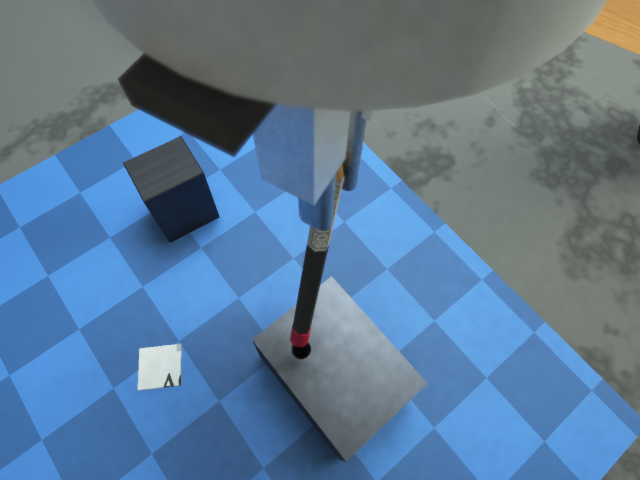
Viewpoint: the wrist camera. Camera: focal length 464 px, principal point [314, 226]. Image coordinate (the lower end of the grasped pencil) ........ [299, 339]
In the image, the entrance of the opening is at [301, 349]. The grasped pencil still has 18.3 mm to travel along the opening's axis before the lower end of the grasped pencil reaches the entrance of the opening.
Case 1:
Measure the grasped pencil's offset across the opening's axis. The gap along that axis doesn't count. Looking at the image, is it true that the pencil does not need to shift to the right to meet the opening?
No
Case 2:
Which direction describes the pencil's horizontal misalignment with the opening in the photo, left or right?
Left
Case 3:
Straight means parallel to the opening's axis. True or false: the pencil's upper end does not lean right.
false
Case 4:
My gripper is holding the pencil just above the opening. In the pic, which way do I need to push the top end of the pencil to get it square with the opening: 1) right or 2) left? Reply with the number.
2
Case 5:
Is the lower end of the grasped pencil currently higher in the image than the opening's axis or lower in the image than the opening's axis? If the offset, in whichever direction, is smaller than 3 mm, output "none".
none
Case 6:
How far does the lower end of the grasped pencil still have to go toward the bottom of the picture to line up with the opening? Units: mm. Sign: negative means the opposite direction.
0.5
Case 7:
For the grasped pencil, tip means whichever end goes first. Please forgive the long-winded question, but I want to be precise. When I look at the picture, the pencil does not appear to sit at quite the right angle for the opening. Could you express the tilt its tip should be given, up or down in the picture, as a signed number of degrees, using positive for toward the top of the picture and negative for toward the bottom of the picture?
+18°
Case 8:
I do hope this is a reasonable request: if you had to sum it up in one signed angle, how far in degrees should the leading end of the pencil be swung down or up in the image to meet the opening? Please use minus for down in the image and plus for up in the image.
+18°
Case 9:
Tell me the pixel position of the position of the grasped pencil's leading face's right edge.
[306, 340]
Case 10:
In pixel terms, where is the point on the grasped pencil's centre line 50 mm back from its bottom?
[312, 272]
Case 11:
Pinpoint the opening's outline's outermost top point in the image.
[301, 340]
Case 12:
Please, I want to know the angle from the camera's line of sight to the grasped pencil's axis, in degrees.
31 degrees
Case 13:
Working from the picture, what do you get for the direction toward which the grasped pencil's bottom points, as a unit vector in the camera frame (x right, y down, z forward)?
[-0.13, 0.69, 0.71]
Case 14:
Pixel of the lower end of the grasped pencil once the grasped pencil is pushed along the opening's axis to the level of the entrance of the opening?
[299, 347]
